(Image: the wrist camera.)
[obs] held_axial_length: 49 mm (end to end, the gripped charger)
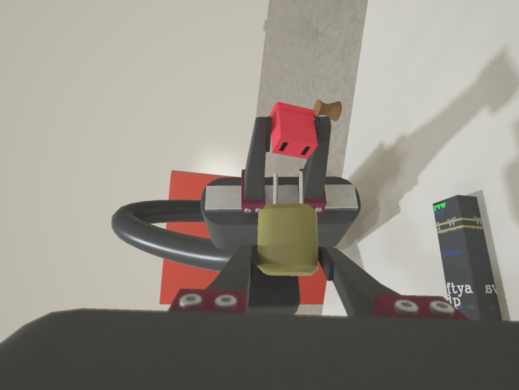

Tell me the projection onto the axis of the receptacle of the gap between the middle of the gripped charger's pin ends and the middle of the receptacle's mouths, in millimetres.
16 mm
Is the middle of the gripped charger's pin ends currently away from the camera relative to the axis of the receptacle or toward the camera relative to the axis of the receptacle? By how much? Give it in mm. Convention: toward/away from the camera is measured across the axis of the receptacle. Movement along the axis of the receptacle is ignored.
toward, 1 mm
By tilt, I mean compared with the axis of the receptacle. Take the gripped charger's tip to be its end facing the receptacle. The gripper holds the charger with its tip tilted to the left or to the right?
The tip is tilted to the right.
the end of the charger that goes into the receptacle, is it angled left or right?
right
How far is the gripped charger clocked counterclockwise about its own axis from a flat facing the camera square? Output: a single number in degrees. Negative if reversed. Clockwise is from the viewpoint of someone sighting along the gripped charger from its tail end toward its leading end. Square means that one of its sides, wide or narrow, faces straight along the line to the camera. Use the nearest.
6
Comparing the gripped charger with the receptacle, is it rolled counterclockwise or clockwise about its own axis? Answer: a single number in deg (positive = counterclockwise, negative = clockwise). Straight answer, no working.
29
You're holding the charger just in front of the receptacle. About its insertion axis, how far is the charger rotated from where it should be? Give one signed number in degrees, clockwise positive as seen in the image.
-29°
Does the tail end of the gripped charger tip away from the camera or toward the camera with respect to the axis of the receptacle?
away
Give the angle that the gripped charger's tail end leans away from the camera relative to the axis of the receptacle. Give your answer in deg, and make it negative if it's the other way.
11
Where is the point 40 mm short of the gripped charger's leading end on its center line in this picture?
(288, 253)
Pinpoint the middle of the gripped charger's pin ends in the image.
(288, 173)
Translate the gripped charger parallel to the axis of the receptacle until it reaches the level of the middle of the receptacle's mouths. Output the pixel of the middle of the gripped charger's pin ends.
(286, 148)
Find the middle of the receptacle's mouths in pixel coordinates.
(294, 148)
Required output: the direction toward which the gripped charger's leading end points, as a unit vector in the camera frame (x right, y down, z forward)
[0.03, -0.95, 0.31]
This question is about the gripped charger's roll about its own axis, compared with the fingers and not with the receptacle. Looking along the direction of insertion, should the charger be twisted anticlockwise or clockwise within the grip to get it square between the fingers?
clockwise
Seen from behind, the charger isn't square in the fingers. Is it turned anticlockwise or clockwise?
anticlockwise
